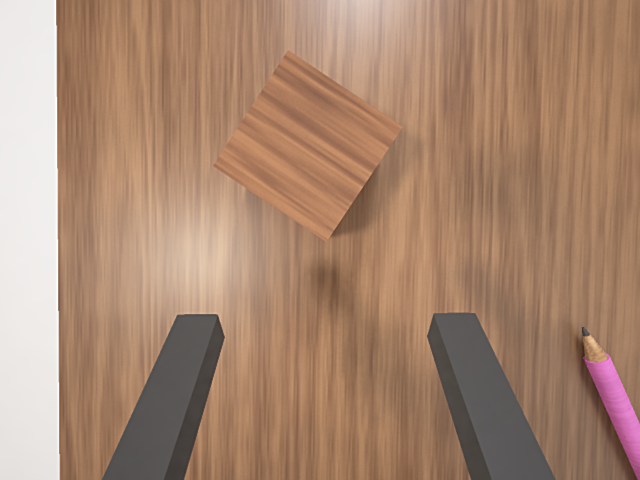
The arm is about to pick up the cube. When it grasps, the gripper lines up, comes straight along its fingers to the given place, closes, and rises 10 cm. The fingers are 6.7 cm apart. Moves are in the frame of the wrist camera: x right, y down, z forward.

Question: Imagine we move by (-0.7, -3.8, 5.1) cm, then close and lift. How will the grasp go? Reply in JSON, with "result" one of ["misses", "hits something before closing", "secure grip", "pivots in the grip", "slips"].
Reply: {"result": "slips"}

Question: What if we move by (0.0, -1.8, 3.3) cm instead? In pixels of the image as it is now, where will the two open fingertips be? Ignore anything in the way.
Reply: (245, 259) and (403, 258)

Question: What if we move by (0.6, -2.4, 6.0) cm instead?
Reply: (270, 245) and (402, 244)
